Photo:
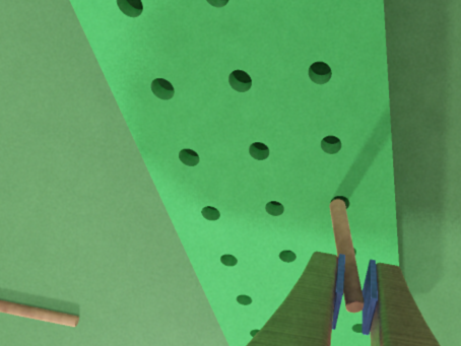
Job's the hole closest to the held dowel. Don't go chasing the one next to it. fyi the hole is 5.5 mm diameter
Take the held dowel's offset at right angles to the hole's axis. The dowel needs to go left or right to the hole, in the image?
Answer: Right
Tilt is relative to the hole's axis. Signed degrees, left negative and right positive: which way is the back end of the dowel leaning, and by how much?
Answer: +8.5°
